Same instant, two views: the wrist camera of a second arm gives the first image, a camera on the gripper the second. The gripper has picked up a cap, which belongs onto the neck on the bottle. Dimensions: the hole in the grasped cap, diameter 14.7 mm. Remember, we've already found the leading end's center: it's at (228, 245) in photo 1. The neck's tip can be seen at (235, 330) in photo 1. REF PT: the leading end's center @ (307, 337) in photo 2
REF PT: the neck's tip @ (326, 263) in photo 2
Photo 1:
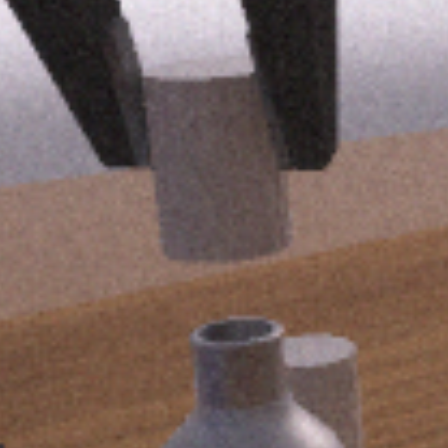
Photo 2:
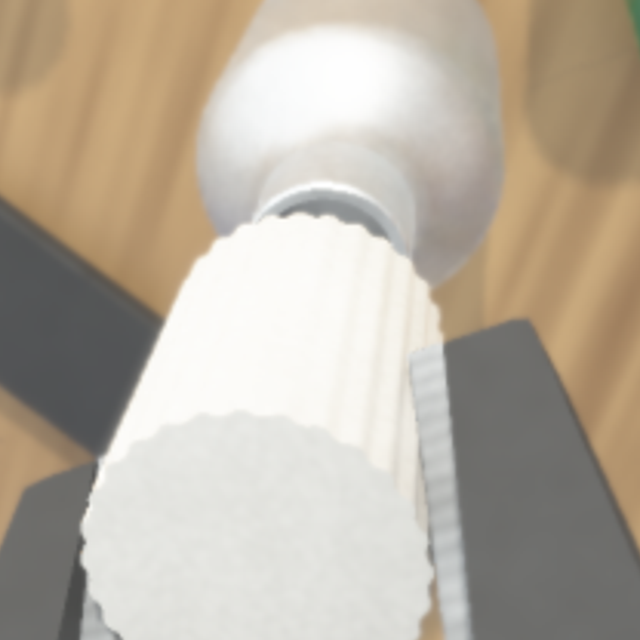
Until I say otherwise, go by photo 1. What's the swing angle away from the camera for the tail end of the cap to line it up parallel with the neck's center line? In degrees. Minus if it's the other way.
0
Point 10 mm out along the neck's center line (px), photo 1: (229, 267)
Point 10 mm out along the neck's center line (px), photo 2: (313, 319)
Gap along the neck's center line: 0.0133 m
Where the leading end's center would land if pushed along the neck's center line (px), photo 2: (324, 260)
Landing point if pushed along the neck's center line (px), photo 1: (236, 330)
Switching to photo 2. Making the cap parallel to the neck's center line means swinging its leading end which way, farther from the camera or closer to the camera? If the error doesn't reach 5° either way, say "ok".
ok
